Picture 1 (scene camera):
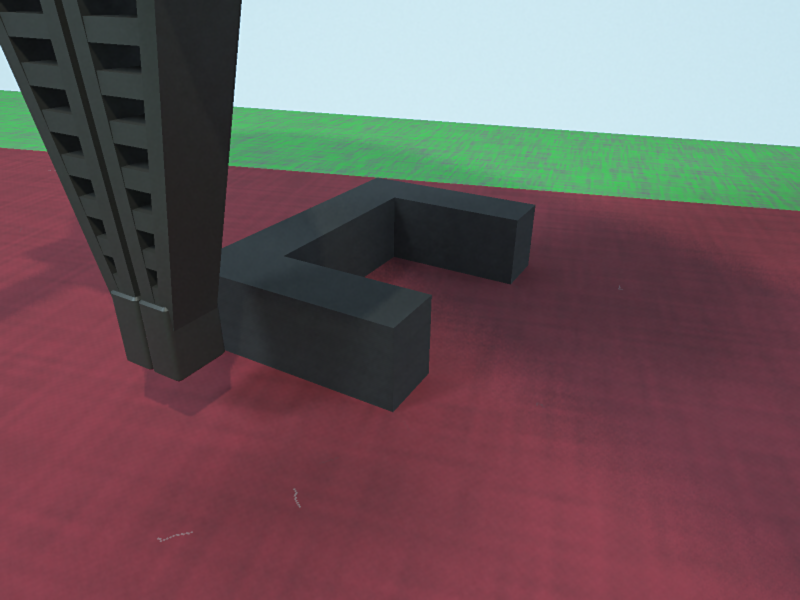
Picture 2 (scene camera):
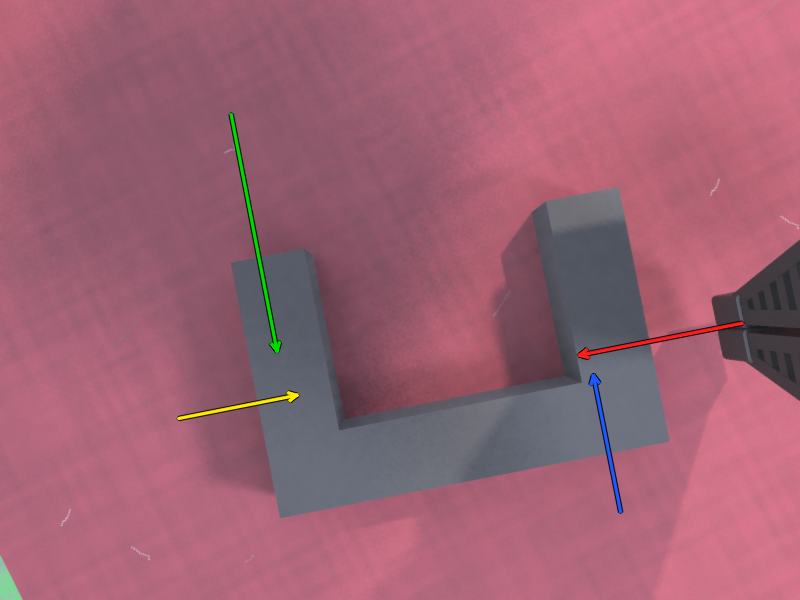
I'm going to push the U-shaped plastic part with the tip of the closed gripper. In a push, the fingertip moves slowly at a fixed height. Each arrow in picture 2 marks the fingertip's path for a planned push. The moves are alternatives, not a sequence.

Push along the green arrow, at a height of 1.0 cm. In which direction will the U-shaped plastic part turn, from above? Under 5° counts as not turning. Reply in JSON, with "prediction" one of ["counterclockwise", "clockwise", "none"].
{"prediction": "counterclockwise"}

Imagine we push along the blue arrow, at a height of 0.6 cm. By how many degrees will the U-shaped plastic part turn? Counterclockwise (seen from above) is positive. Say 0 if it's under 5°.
20
